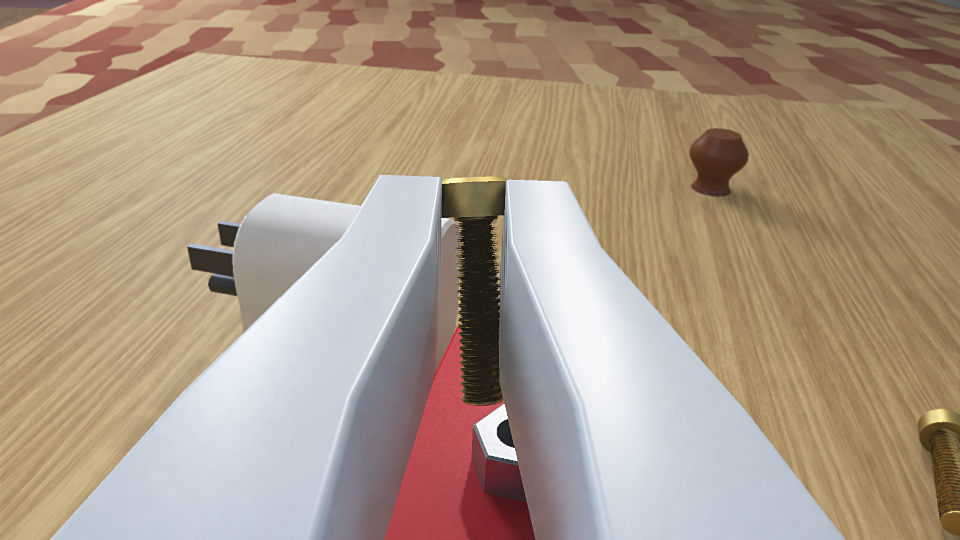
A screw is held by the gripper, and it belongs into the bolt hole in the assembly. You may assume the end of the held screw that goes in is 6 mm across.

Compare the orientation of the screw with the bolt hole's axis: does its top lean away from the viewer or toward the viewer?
away

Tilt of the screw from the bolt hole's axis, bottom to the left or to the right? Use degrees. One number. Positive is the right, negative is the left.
6

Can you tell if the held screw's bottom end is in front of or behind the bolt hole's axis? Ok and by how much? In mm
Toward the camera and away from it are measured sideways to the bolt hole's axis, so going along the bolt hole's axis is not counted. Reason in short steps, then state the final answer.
Bottom at [483, 400], bolt hole at [517, 432]
Gap along the axis ≈ 8.8 mm
Pushed straight in, it lands at [480, 448]
Its miss has a component of 18.5 px toward the viewer
Scale that way ≈ 5.05 px/mm
Offset = 18.5 / 5.05 = 3.7 mm
Final answer: 3.7 mm in front

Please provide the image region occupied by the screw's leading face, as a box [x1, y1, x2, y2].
[462, 394, 504, 406]

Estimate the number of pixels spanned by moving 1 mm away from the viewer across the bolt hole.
4.9

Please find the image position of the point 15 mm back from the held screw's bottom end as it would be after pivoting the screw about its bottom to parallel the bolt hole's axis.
[488, 307]
